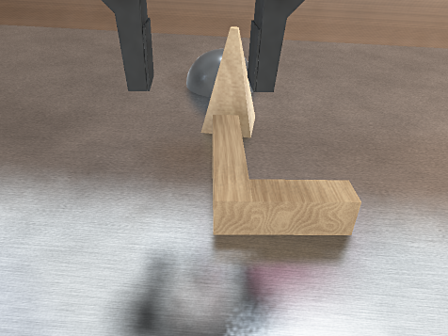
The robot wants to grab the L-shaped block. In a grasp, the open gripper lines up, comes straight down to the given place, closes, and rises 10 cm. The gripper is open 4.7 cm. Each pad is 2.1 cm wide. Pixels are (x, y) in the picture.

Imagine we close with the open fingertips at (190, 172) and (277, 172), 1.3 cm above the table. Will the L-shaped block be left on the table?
No.
